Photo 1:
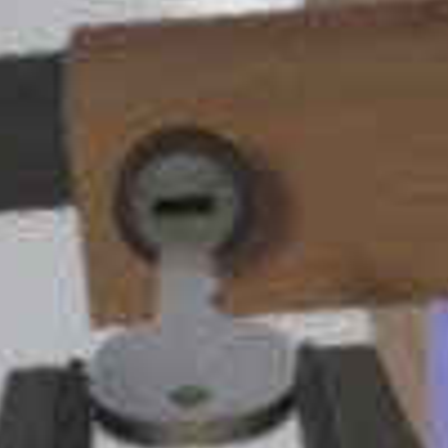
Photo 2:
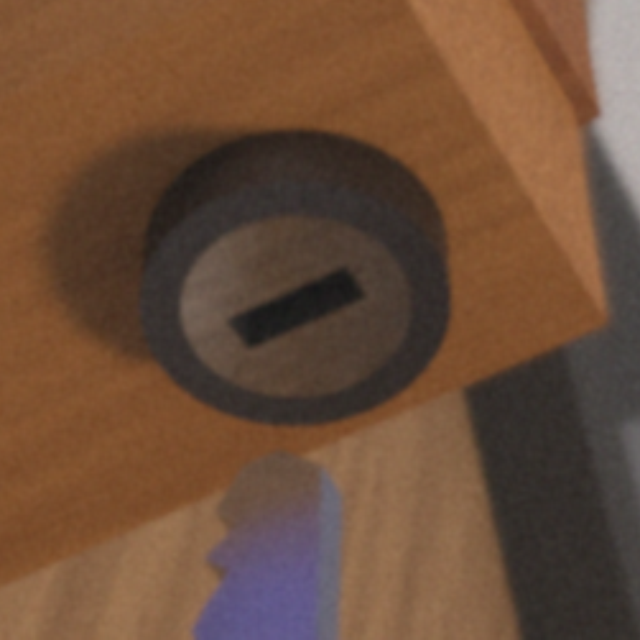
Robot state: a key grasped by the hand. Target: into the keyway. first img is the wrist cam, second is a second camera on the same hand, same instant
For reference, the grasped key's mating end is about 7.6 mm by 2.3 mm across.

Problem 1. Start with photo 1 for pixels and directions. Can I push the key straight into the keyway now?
Not yet. Swing the key's back end 6° toward the camera, pivoting on its leading end. Move the key 1.1 mm left and 0.9 mm toward the camera. Then guide it straight in.
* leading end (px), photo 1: [193, 249]
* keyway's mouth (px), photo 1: [184, 206]
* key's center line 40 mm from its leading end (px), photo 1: [193, 431]
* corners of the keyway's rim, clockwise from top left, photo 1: [151, 198], [214, 193], [216, 213], [153, 218]
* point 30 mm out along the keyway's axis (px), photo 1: [185, 289]
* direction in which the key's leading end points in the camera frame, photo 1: [0.00, -0.46, 0.89]
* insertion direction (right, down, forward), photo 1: [-0.01, -0.37, 0.93]
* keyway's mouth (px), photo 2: [296, 308]
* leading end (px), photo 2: [270, 472]
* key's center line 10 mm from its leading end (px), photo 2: [262, 595]
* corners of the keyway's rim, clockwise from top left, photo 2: [225, 318], [345, 265], [367, 297], [248, 349]
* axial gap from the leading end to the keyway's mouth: 14.4 mm
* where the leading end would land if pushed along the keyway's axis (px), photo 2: [273, 303]
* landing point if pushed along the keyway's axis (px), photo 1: [192, 212]
